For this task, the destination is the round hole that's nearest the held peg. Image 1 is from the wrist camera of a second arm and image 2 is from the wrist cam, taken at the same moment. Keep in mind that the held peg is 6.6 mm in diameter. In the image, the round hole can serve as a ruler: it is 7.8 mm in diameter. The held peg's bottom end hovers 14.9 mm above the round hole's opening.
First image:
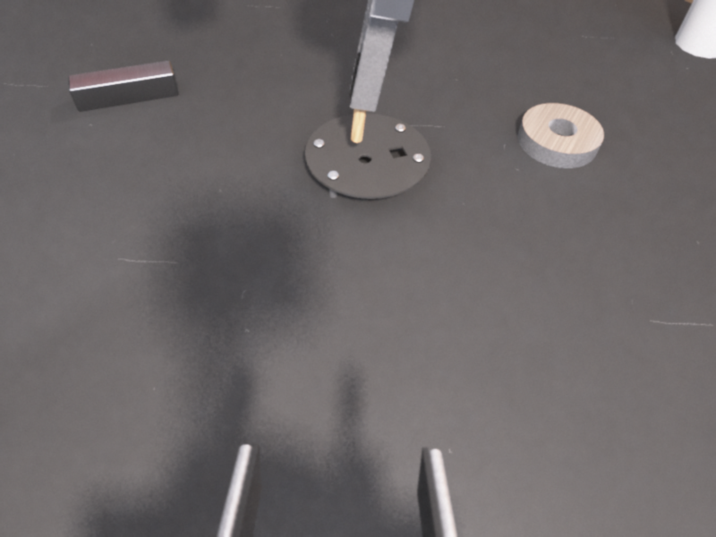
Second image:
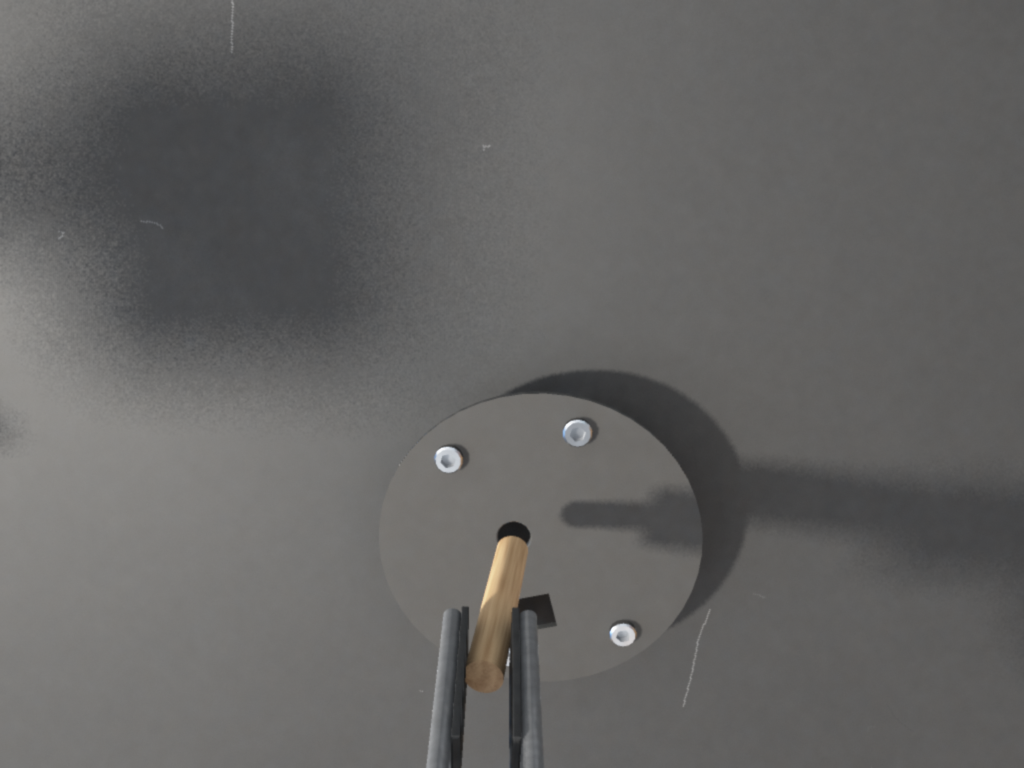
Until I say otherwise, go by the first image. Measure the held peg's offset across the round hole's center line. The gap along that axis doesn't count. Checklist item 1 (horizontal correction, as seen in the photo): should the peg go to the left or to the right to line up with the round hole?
Right

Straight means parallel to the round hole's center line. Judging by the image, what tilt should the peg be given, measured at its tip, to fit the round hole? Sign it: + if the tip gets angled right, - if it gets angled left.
4°

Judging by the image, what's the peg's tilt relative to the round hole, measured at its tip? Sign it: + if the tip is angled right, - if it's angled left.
-4°

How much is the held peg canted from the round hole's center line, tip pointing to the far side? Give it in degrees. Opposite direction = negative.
4

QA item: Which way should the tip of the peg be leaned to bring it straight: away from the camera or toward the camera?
The tip should be leaned 4° toward the camera.

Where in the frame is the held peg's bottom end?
[356, 138]

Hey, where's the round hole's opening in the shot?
[365, 158]

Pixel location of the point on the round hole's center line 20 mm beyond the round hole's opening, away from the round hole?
[366, 131]

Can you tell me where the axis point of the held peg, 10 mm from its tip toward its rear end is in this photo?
[358, 125]

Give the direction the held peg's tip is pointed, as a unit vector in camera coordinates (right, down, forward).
[-0.10, 0.55, 0.83]

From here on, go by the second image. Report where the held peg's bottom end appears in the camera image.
[512, 549]

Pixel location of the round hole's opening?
[514, 537]

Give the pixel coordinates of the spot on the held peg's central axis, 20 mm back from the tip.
[498, 611]

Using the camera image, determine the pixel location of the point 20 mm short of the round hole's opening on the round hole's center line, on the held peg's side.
[509, 585]

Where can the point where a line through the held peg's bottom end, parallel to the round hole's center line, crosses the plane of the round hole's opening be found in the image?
[515, 516]

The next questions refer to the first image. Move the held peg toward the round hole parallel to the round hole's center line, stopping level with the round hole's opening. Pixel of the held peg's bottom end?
[355, 158]

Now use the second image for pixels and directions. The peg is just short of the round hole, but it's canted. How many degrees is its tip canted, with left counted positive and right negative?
-5°

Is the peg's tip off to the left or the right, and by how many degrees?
The right, 5°
